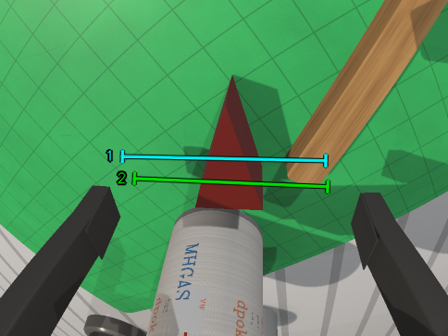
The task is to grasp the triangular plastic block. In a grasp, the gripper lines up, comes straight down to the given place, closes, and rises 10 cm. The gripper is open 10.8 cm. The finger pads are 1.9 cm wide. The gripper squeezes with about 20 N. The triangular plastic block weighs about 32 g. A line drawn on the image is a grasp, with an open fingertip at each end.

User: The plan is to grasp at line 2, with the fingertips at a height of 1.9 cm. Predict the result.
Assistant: It's held firmly, and lifts cleanly.
